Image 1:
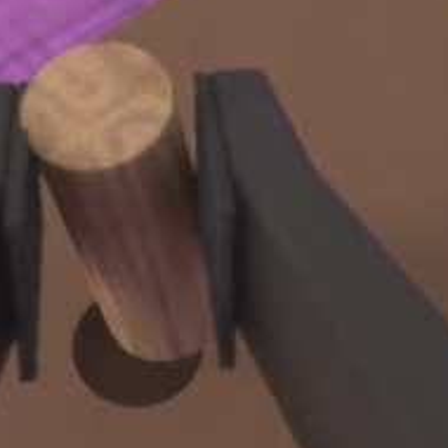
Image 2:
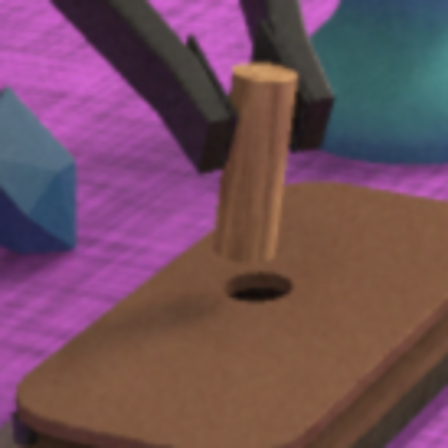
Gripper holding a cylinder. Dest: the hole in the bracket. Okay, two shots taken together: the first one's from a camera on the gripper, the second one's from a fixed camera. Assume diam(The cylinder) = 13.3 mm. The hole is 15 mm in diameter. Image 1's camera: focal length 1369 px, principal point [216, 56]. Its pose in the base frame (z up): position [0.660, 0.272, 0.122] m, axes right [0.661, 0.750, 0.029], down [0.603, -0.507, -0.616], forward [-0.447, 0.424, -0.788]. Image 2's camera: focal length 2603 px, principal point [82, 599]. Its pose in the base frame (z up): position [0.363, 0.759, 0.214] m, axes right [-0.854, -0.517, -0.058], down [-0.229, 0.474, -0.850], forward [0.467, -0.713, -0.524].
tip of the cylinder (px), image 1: [166, 304]
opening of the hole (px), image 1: [138, 344]
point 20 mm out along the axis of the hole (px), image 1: [134, 256]
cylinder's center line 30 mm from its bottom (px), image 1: [115, 156]
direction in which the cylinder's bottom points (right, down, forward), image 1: [0.13, 0.59, 0.80]
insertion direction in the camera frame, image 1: [-0.03, 0.62, 0.79]
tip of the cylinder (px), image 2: [243, 251]
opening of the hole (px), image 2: [257, 287]
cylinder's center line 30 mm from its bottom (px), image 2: [259, 113]
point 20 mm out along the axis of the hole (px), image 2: [255, 199]
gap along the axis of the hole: 9.0 mm
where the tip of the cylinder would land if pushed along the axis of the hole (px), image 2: [244, 290]
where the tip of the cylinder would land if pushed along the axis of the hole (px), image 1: [166, 341]
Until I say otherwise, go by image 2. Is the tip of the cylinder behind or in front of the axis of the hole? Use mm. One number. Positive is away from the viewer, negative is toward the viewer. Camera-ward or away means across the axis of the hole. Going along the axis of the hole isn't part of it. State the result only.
-1.6
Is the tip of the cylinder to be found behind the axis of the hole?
no
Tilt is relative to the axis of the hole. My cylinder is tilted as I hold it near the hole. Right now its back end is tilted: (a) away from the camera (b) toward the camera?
a
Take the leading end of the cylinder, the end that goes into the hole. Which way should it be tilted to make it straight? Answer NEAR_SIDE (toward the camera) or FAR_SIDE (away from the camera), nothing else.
FAR_SIDE
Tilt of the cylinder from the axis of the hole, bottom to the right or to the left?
left
